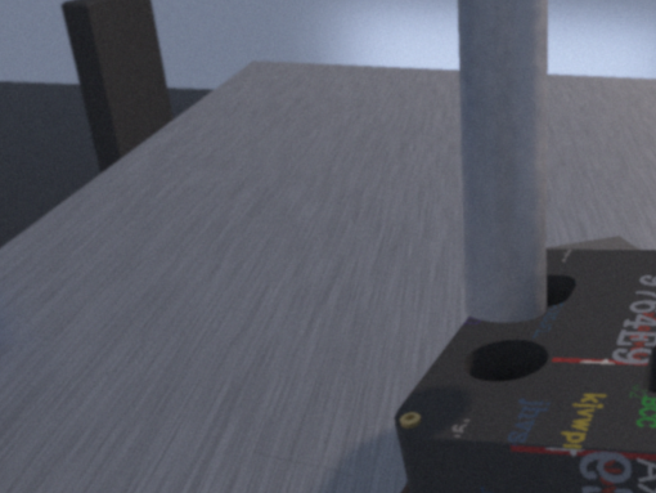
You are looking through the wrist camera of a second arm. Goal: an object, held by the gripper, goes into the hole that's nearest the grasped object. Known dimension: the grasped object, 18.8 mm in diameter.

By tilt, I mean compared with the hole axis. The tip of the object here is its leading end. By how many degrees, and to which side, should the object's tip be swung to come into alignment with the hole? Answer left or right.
7 degrees, right
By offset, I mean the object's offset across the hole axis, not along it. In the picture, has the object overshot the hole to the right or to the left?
It has overshot to the right.
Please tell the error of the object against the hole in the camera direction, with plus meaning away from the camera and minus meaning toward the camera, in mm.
-1.6 mm
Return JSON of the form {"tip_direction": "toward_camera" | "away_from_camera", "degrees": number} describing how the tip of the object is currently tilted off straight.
{"tip_direction": "toward_camera", "degrees": 7}
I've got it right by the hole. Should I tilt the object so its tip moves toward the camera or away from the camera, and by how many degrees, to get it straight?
Tip away from the camera, 7°
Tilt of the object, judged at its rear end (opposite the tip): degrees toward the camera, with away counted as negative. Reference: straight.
-7°
